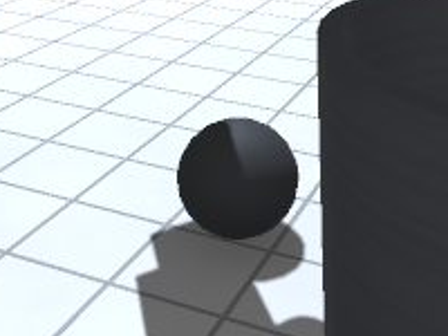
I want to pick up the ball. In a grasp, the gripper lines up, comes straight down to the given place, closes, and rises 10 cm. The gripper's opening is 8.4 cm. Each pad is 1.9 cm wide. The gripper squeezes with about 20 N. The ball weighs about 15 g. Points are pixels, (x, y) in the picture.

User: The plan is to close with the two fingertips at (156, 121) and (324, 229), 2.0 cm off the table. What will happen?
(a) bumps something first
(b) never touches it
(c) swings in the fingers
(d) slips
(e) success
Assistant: e
